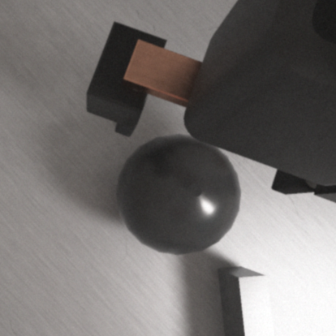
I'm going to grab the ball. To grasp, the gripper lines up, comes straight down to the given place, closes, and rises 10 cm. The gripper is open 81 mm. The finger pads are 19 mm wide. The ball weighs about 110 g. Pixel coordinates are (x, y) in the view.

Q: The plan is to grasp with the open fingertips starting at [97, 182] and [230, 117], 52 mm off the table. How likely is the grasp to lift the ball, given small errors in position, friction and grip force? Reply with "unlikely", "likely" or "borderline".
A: unlikely
